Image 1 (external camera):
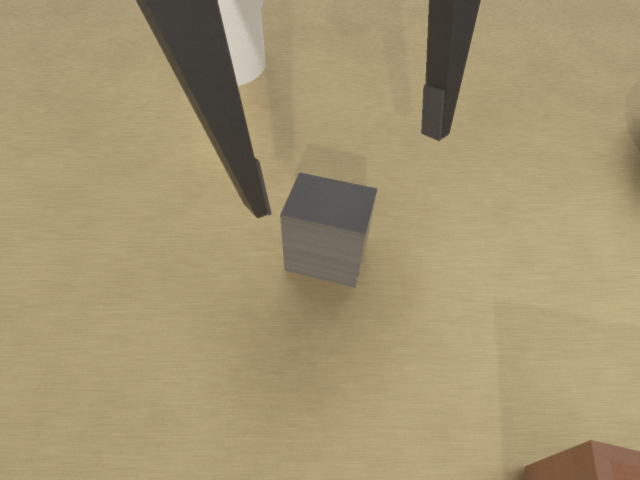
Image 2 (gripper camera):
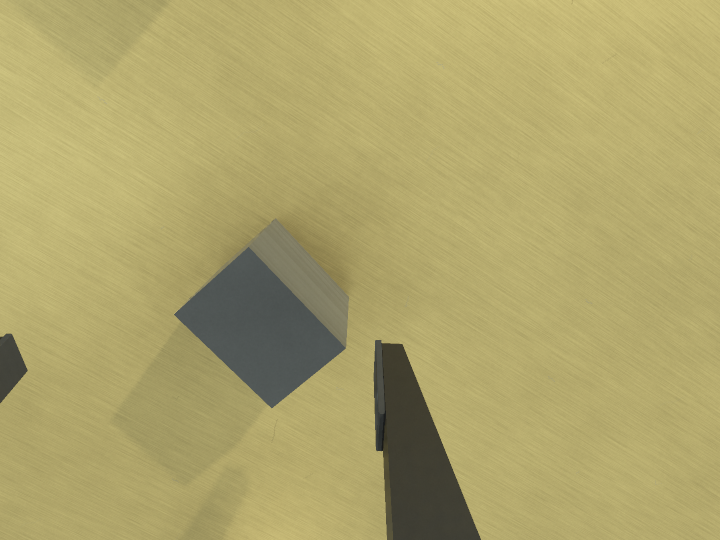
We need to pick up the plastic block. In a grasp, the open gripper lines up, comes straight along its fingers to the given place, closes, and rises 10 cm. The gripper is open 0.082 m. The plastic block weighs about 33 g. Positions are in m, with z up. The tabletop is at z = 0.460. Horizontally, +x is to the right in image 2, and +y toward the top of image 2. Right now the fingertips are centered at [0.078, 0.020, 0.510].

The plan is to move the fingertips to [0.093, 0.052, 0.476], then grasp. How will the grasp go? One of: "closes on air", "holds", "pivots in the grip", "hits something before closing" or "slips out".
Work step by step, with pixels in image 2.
Open fingertips: [133, 194] and [426, 200]
Their height above the table: 0.016 m
Way in: clear.
The fingers overlap it by 0.026 m from their tips.
They meet a corner or a slope.
That's too steep for friction to hold.
Answer: slips out
